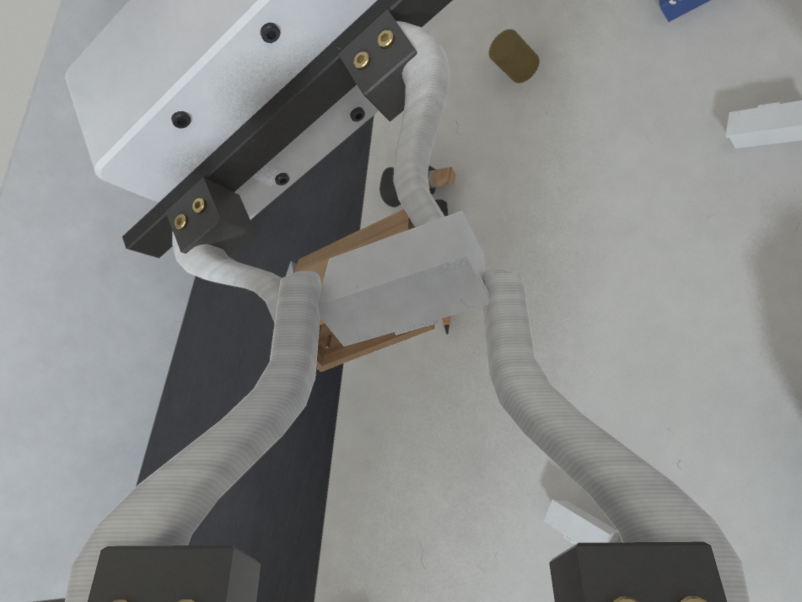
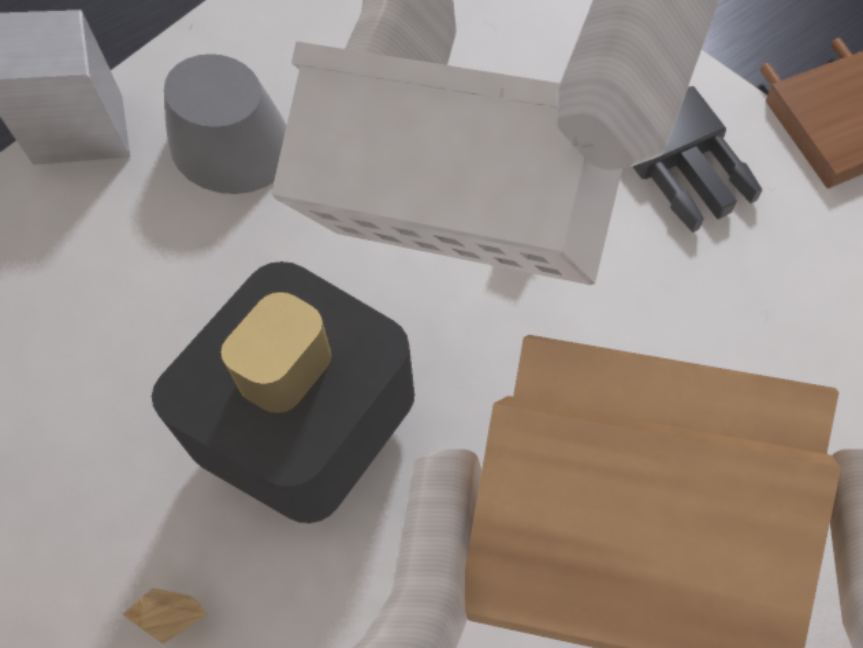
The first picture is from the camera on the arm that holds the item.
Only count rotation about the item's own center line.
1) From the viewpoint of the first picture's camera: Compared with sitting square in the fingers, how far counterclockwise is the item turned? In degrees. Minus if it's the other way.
+26

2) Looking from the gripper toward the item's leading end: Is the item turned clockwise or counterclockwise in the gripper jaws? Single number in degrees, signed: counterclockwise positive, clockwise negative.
+26

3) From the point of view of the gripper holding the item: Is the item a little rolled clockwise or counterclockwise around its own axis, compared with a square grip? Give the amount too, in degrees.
counterclockwise, 26°

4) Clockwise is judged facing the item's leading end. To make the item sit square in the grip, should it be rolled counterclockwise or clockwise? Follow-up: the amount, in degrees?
counterclockwise, 26°
